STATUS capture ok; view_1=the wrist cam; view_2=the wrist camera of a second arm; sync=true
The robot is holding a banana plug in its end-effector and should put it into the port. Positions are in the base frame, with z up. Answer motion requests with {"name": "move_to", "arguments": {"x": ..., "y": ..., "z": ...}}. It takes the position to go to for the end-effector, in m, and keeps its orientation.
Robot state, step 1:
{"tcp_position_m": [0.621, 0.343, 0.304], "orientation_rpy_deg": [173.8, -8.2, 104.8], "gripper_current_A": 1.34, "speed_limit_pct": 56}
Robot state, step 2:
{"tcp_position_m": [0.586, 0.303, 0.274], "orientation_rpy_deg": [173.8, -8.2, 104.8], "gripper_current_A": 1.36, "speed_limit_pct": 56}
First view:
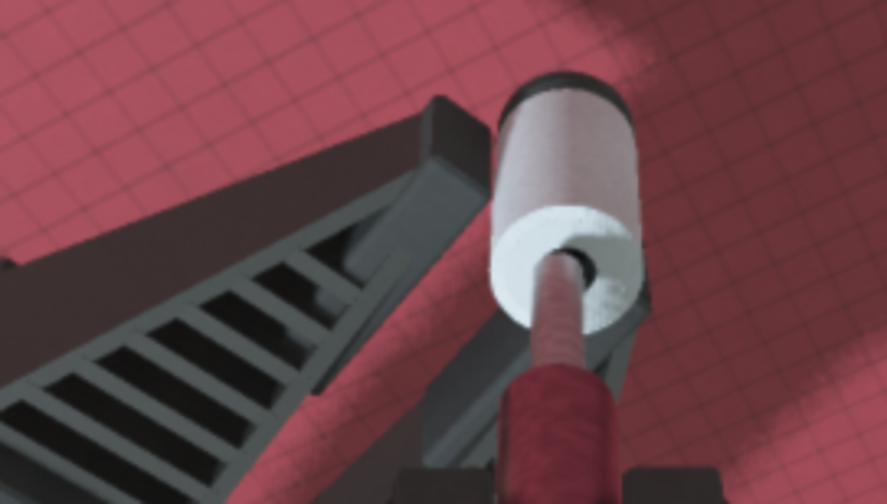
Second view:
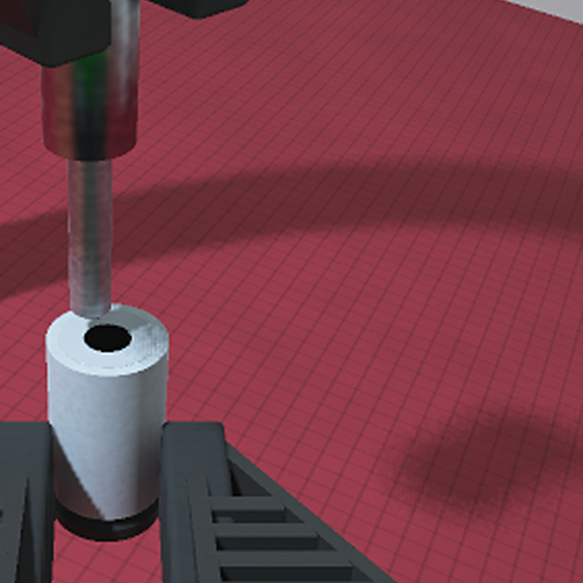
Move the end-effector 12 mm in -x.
{"name": "move_to", "arguments": {"x": 0.574, "y": 0.303, "z": 0.274}}
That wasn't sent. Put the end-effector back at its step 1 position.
{"name": "move_to", "arguments": {"x": 0.621, "y": 0.343, "z": 0.304}}
